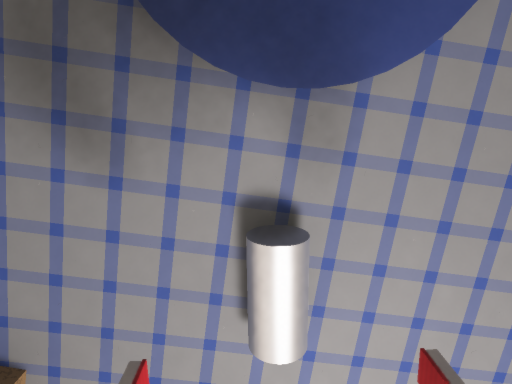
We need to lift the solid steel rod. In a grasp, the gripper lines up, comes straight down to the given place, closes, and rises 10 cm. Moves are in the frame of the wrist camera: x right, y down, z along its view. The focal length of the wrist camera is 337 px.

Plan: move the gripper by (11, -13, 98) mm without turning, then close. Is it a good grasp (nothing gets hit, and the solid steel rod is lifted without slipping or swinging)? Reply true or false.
true

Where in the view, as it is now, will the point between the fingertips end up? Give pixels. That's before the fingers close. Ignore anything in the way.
(288, 272)

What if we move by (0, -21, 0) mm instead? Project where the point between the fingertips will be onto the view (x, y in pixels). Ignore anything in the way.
(284, 312)

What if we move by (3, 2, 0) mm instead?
(291, 374)

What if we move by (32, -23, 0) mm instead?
(369, 308)

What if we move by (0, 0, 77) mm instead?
(273, 302)

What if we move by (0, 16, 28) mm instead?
(279, 373)

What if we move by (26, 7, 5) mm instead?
(350, 382)
